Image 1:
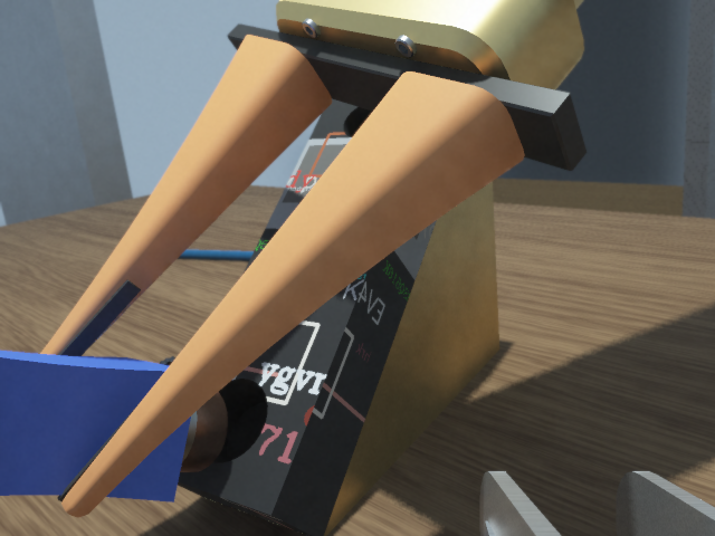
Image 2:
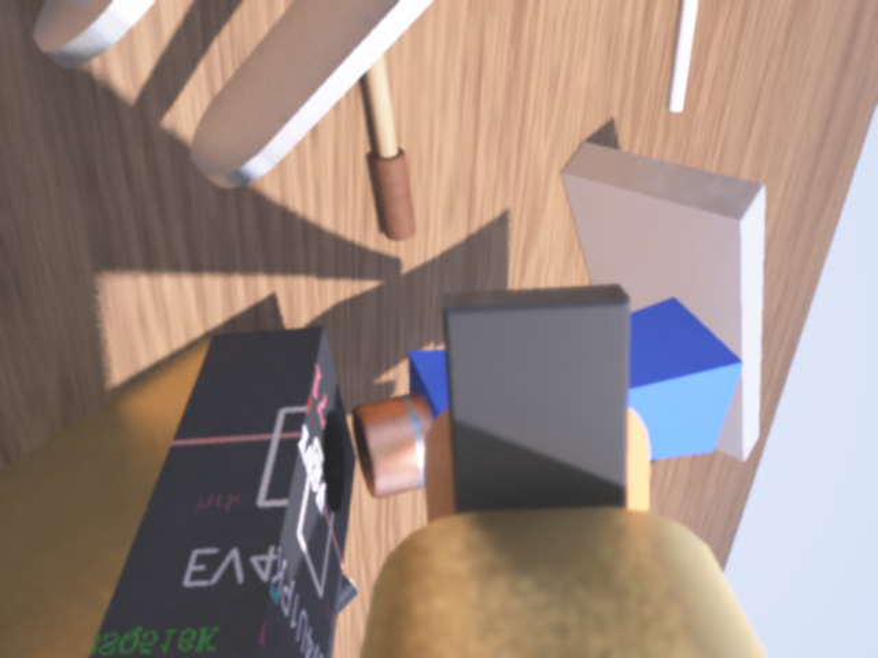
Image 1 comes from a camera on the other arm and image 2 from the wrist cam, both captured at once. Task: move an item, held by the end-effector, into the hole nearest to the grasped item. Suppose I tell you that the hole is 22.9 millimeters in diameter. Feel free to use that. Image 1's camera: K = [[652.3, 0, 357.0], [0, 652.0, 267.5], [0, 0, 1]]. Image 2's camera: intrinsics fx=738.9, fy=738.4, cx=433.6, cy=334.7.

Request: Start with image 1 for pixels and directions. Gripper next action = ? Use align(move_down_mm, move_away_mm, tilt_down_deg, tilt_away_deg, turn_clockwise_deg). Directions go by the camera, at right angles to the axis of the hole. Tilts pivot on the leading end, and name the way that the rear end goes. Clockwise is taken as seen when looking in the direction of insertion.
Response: align(-5.5, -2.3, -21, -3, 0)
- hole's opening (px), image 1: (230, 419)
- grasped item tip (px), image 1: (199, 427)
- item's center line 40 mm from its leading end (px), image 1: (47, 418)
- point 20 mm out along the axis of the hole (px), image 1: (182, 388)
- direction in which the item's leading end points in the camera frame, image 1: [0.61, 0.23, 0.76]
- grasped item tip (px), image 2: (363, 452)
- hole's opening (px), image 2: (334, 461)
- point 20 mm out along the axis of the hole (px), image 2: (424, 455)
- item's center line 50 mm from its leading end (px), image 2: (559, 405)
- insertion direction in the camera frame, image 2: [-0.99, 0.07, 0.07]
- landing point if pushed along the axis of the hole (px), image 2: (339, 454)
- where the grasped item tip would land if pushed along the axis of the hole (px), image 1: (212, 434)

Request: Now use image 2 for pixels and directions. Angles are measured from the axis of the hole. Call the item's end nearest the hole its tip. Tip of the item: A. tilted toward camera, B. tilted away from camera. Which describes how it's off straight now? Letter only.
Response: A
